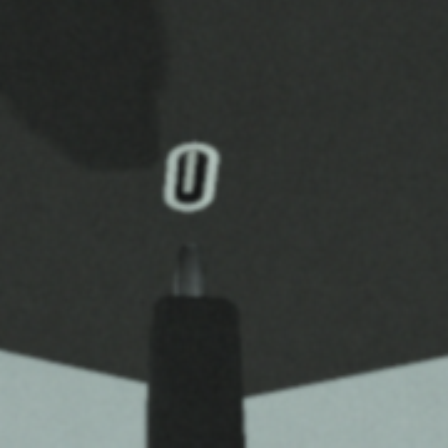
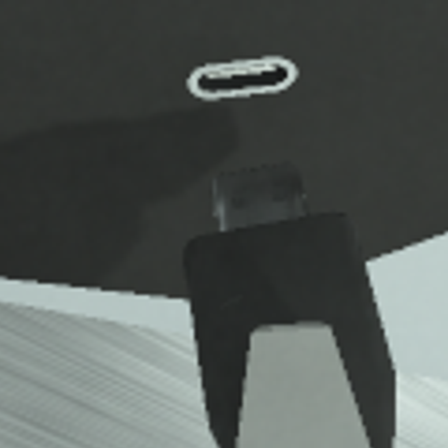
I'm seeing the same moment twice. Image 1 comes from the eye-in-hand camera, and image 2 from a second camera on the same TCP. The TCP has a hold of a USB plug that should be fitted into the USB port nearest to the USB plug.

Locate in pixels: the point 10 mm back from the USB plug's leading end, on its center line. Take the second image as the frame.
(275, 276)
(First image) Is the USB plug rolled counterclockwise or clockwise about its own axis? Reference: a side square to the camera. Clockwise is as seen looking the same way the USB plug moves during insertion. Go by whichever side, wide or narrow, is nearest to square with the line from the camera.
clockwise
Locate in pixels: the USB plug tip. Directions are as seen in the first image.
(189, 265)
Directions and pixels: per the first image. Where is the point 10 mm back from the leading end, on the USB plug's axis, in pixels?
(191, 368)
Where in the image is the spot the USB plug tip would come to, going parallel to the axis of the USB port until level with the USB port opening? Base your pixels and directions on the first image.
(180, 176)
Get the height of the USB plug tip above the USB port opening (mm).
10.4
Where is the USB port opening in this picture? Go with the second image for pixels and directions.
(242, 78)
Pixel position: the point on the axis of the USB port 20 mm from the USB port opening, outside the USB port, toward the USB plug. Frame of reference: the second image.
(267, 261)
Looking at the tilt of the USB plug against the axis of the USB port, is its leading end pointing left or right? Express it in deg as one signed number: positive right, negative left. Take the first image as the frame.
4
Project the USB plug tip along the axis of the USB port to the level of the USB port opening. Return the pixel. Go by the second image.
(241, 85)
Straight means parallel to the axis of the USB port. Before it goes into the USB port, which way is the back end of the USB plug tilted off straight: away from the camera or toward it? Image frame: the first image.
The back end is tilted 3° away from the camera.
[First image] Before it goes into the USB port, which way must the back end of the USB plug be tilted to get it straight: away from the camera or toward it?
The back end must be tilted 3° toward the camera.
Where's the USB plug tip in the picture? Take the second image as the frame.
(253, 174)
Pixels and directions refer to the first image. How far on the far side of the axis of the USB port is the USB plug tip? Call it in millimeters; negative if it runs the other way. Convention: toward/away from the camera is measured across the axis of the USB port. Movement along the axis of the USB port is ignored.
-0.3
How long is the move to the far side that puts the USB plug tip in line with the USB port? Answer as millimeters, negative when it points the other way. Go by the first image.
0.3
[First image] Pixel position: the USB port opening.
(191, 177)
